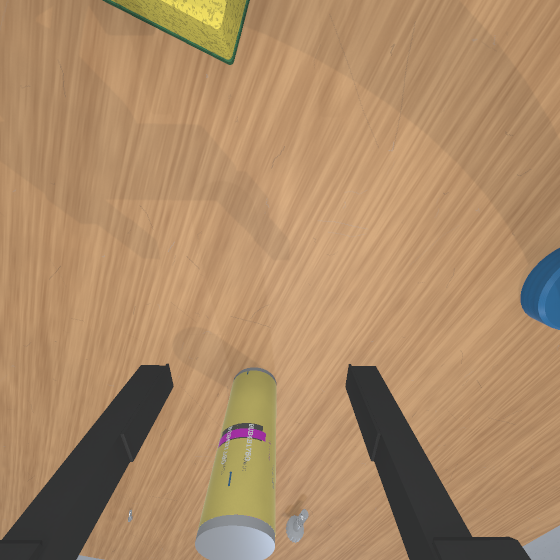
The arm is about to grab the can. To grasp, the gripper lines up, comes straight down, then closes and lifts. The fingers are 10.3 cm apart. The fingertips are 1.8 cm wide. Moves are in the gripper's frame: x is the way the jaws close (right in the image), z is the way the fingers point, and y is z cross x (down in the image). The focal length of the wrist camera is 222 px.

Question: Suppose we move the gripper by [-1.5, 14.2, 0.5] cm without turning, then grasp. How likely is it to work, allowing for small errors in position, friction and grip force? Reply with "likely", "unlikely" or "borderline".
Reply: borderline

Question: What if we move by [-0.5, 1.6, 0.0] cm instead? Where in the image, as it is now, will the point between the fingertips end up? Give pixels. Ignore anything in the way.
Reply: [251, 395]

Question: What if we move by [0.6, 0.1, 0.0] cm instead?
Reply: [269, 376]

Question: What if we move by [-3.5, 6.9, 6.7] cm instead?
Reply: [230, 377]

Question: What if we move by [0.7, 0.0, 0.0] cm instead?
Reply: [272, 375]
